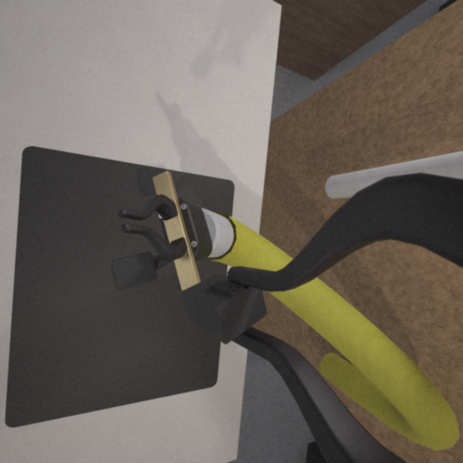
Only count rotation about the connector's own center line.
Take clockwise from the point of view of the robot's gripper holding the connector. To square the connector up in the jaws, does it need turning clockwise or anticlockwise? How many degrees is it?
clockwise, 16°
